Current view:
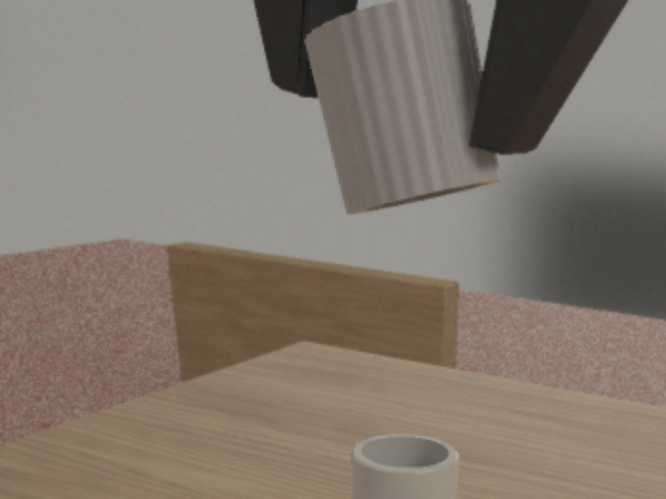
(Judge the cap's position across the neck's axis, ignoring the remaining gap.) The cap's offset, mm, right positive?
2.0 mm

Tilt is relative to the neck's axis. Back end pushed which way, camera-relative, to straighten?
Toward the camera.

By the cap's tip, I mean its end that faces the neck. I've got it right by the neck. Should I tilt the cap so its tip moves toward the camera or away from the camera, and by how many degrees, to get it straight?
Tip away from the camera, 8°

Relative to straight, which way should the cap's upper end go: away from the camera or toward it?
Its upper end should go toward the camera.

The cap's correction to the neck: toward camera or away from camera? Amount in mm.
Toward camera, 7.2 mm.

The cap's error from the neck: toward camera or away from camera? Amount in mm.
Away from camera, 7.2 mm.

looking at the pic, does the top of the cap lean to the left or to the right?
left

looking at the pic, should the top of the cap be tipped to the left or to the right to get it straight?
right

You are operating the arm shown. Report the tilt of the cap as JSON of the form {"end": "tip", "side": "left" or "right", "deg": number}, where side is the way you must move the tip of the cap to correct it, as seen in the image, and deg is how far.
{"end": "tip", "side": "left", "deg": 15}
